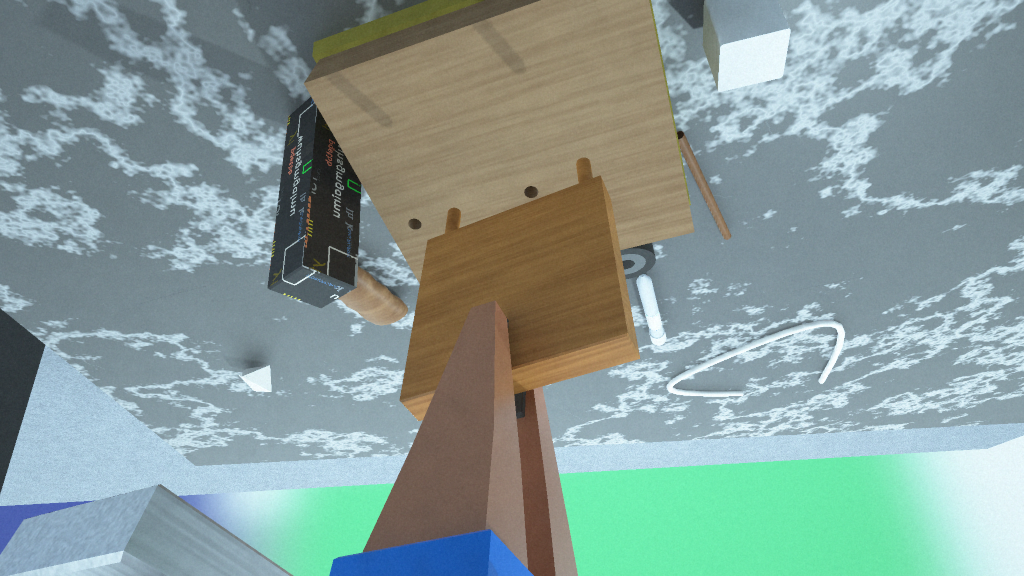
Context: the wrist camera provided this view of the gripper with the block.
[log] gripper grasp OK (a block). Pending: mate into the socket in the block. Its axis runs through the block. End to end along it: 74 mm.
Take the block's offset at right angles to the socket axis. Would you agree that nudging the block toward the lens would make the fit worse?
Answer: Yes
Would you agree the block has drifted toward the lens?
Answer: Yes
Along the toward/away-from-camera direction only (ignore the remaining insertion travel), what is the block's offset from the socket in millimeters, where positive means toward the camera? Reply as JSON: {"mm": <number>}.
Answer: {"mm": 20.0}
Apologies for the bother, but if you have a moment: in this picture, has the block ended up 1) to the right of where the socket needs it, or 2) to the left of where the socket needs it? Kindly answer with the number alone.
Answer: 1
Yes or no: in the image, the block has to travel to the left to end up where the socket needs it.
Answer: Yes
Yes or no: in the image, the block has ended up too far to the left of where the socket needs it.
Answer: No
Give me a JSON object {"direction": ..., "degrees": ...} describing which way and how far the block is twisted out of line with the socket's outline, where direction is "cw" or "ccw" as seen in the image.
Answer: {"direction": "ccw", "degrees": 6}
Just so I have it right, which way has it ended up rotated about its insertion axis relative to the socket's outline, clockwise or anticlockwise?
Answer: Anticlockwise
